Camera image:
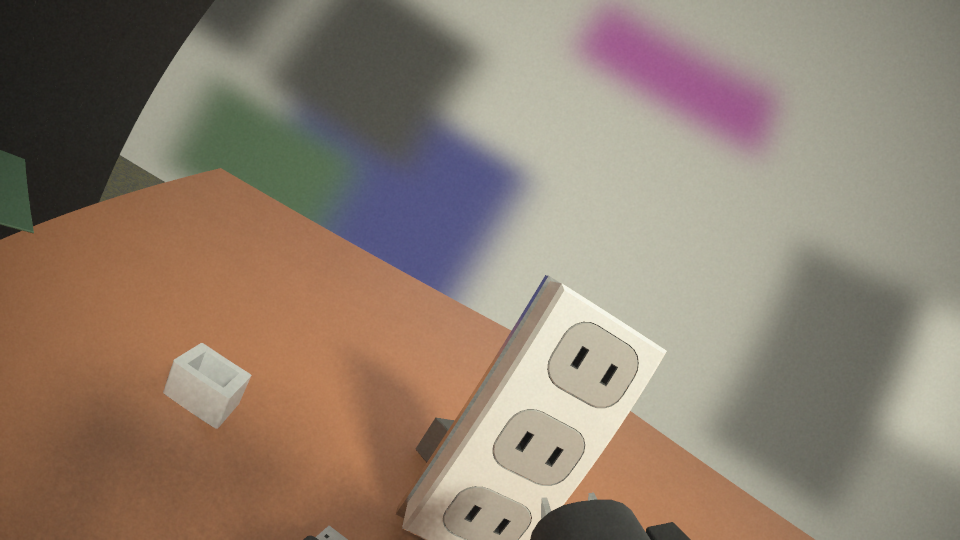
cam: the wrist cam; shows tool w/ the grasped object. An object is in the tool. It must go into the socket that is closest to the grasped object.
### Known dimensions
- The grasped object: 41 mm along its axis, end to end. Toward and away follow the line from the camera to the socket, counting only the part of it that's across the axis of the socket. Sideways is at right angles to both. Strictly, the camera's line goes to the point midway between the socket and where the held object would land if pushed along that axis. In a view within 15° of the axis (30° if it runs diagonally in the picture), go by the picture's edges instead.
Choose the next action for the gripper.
Turn the object 32.9° clockwise, as seen from its back end. Shift the object 1.1 mm left and 0.7 mm farther from the camera. Then guide it straight in.
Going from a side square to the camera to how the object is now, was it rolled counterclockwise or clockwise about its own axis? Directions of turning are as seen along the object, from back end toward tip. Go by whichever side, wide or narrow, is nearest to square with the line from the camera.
clockwise
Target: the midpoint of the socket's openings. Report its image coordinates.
(539, 449)
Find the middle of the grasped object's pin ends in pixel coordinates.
(567, 504)
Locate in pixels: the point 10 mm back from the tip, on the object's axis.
(575, 524)
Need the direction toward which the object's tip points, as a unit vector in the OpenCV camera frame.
[-0.01, -0.02, 1.00]
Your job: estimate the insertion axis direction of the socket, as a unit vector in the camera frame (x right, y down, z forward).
[-0.04, -0.03, 1.00]
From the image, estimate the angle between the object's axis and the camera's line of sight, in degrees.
34.4
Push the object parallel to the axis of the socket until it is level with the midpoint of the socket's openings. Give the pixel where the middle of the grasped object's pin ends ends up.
(542, 446)
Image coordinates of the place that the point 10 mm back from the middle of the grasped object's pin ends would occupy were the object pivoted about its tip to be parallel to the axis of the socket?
(576, 524)
